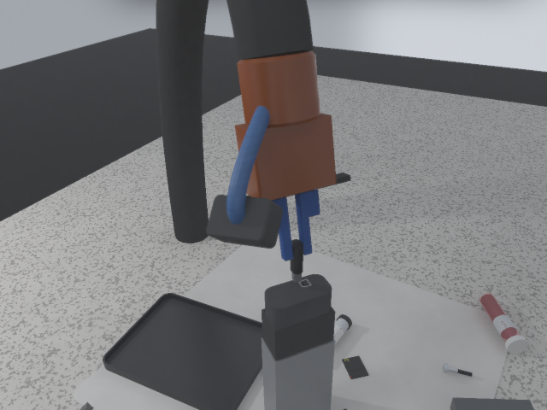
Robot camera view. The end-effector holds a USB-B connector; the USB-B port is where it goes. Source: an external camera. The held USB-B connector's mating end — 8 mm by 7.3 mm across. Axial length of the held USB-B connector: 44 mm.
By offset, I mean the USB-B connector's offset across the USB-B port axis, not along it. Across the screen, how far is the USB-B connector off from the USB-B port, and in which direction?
8.3 mm to the left

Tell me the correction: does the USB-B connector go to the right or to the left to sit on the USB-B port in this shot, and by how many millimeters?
To the right, 8.3 millimeters

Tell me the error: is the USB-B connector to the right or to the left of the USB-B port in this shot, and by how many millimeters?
To the left, 8.3 millimeters
